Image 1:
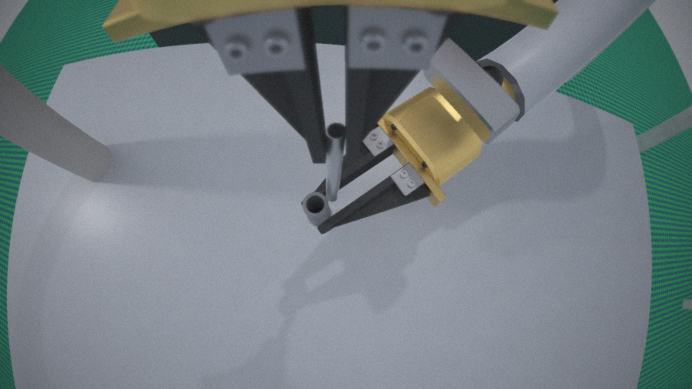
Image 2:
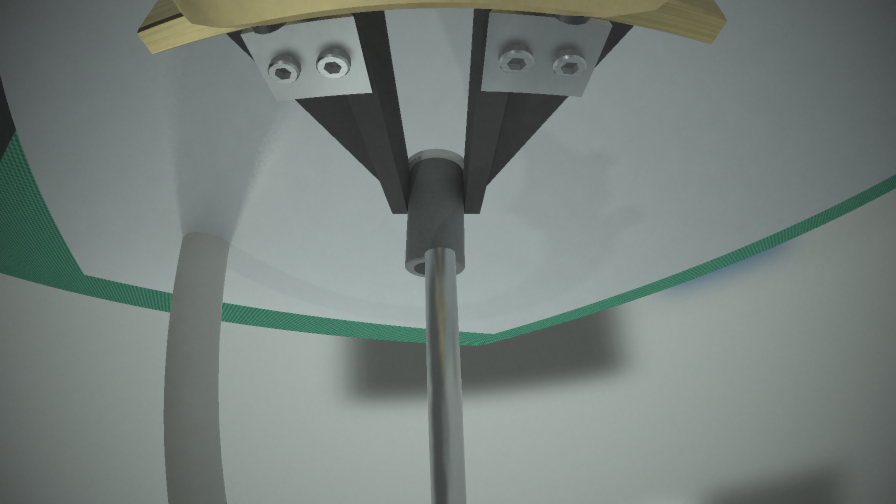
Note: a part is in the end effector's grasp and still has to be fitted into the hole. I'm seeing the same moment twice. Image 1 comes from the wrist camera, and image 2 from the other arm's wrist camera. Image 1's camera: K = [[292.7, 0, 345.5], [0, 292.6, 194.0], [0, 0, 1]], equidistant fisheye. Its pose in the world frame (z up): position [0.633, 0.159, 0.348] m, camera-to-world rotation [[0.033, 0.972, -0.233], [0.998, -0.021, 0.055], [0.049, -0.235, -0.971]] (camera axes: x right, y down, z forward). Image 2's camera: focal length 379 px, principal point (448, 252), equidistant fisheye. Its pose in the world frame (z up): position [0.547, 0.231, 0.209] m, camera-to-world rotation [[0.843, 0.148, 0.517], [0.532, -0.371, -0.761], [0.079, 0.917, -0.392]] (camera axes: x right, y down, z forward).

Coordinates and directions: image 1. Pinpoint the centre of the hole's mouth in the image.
(315, 204)
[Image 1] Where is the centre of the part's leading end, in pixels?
(331, 196)
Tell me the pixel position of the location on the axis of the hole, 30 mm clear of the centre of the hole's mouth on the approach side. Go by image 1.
(309, 188)
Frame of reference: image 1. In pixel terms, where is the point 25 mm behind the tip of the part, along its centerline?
(332, 182)
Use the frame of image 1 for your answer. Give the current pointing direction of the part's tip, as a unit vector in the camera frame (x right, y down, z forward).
[-0.06, 0.29, 0.95]
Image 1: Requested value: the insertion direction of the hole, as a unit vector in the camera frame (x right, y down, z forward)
[0.00, 0.30, 0.96]
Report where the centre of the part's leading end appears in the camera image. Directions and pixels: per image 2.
(439, 254)
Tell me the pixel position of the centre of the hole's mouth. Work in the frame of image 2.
(434, 269)
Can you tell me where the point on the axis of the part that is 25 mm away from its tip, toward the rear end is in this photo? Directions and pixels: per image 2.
(443, 357)
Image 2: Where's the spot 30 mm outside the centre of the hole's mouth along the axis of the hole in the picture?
(433, 381)
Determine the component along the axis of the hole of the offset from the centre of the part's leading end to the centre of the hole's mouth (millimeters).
0.4
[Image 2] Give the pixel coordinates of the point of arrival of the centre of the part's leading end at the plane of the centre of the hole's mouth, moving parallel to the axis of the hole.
(439, 252)
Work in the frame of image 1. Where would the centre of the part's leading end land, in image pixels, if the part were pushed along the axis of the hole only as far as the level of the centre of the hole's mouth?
(331, 196)
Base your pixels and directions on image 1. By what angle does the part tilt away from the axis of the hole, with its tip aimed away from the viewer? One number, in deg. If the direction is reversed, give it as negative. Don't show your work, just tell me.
1
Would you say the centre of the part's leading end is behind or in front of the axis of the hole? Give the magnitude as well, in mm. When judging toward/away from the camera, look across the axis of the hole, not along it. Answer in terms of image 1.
2.1 mm behind
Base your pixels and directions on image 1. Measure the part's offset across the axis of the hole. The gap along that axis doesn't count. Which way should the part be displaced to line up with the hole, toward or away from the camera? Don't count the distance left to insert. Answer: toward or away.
toward
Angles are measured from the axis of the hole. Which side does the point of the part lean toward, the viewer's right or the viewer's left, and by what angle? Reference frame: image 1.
The viewer's left, 3°
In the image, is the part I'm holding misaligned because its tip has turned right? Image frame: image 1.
No
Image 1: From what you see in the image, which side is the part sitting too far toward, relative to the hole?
The right
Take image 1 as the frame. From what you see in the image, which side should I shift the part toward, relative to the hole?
The left
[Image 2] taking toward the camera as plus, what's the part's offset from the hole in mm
+11.4 mm
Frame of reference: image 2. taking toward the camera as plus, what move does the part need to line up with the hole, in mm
-11.4 mm
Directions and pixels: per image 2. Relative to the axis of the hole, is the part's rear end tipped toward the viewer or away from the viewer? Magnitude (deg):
3 degrees toward
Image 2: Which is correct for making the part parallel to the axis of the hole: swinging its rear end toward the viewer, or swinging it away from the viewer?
Away
